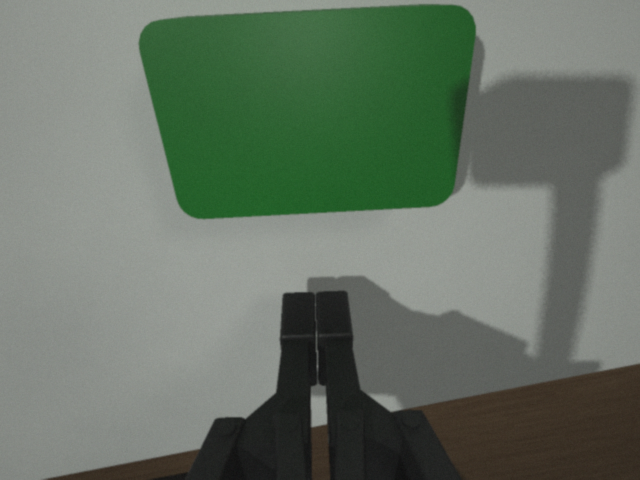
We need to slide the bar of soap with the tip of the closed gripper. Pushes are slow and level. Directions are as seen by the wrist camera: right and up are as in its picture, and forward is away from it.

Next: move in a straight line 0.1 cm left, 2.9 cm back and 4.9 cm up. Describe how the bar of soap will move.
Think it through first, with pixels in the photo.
The push goes from [315, 317] to [310, 168].
In the photo, it goes mostly up.
The center of mass is at [311, 114].
The push's line passes through the center of mass.
Pushing up, through the center of mass, slides it with almost no turn.
Answer: It slides along with almost no turn.
